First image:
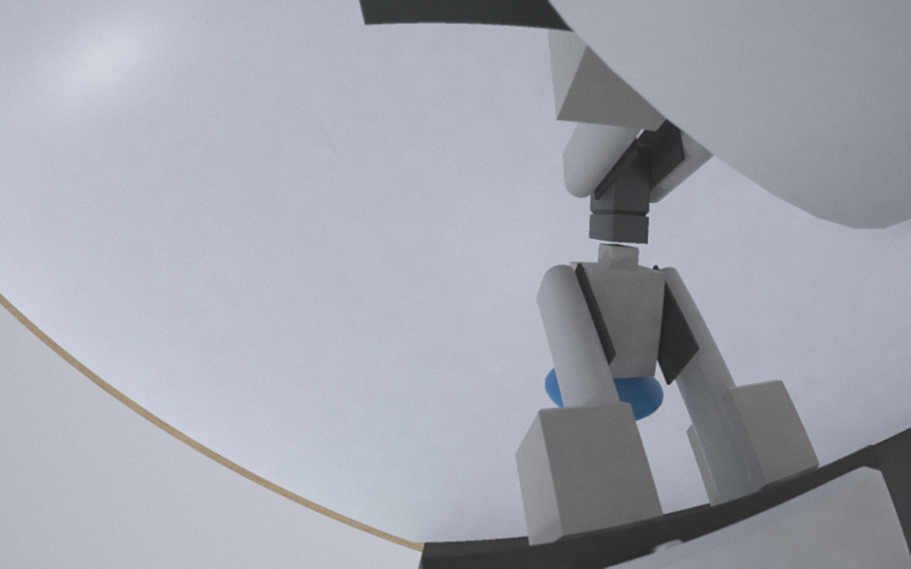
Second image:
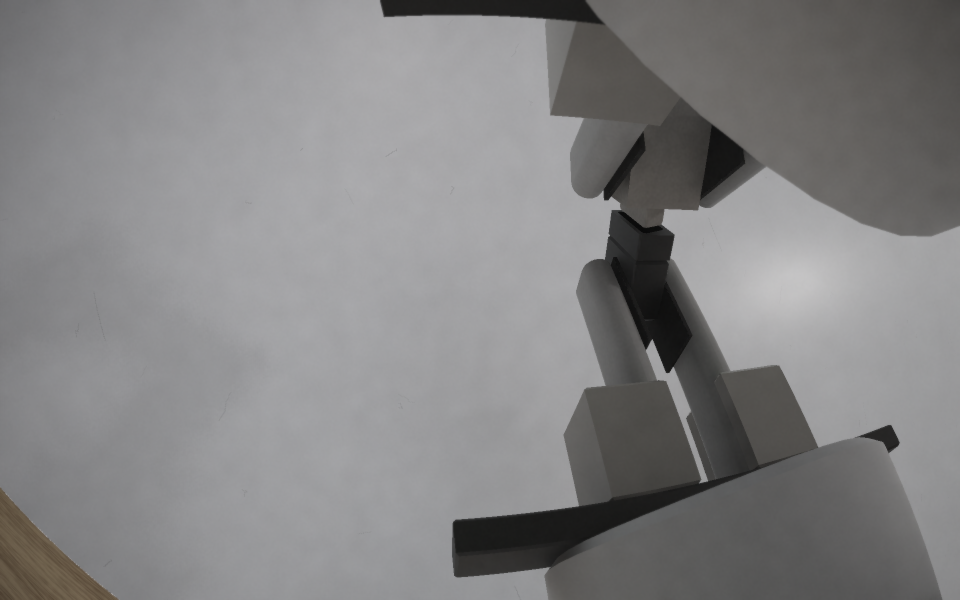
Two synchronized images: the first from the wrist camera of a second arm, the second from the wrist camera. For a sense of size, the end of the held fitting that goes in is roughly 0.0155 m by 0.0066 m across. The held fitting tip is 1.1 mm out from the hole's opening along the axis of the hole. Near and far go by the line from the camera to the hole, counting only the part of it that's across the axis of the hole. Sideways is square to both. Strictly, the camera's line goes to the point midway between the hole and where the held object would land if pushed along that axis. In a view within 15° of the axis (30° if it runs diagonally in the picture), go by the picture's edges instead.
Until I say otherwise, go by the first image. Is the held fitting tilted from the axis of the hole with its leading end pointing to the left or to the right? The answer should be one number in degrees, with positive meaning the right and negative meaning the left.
0
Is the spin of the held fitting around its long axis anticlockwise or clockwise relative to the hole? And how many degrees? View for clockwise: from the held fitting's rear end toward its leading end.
0°
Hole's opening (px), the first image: (616, 240)
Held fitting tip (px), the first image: (616, 245)
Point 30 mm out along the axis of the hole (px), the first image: (607, 355)
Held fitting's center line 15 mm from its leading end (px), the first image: (612, 303)
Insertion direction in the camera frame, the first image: [0.02, -0.99, -0.15]
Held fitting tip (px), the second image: (642, 217)
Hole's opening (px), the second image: (641, 221)
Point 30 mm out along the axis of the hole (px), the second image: (657, 102)
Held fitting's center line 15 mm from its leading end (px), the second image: (650, 159)
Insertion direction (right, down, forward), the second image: [-0.02, 0.88, 0.48]
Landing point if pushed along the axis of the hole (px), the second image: (641, 221)
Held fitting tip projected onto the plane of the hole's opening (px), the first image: (616, 240)
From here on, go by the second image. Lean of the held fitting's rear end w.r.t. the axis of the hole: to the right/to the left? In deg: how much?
0°
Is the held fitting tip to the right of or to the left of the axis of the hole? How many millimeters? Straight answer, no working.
0.0 mm
